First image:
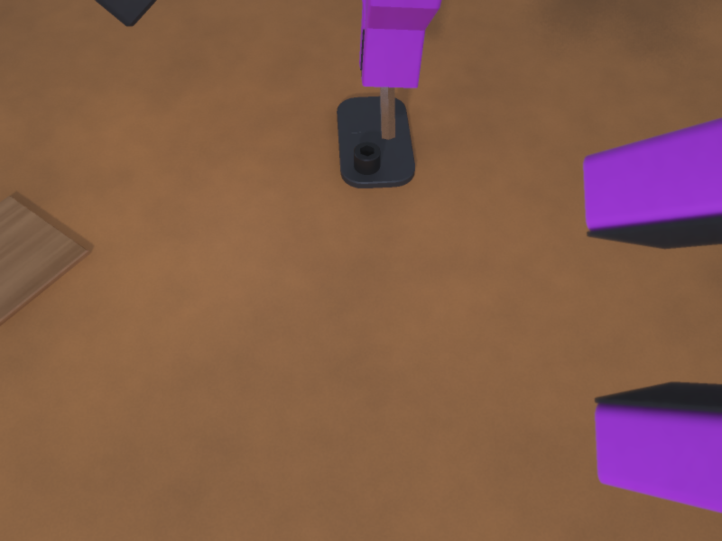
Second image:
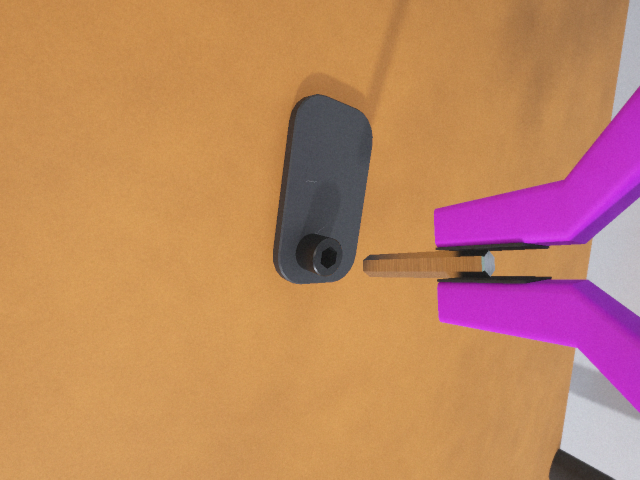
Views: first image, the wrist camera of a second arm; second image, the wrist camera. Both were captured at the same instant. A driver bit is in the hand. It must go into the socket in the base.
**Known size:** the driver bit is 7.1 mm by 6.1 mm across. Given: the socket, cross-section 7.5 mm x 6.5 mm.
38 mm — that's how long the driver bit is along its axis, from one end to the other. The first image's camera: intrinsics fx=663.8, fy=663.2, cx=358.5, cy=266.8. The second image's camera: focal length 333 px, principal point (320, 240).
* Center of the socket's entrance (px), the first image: (367, 150)
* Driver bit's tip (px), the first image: (388, 136)
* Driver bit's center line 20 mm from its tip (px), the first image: (387, 95)
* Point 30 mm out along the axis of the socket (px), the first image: (367, 99)
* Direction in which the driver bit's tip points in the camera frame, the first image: [0.04, 0.77, 0.63]
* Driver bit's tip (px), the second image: (368, 265)
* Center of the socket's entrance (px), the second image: (328, 257)
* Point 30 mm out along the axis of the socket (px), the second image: (406, 282)
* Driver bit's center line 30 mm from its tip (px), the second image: (458, 264)
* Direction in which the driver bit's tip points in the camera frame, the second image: [-0.63, 0.07, 0.77]
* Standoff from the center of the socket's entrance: 0.89 cm
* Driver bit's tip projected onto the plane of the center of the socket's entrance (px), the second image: (349, 259)
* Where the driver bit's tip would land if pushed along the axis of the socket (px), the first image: (387, 151)
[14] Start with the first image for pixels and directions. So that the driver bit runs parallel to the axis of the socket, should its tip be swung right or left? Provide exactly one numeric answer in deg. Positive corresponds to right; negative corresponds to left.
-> -2
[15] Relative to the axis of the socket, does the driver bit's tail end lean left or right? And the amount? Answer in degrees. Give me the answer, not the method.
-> Left, 2 degrees
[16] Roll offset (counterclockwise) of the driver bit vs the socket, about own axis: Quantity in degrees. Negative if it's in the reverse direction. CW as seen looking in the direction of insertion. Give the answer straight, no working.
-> 0
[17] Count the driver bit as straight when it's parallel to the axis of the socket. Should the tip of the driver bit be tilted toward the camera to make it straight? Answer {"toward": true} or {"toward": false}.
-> {"toward": false}
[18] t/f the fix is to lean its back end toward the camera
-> true
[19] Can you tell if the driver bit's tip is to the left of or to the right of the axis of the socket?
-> Right
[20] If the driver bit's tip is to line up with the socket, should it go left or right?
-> Left
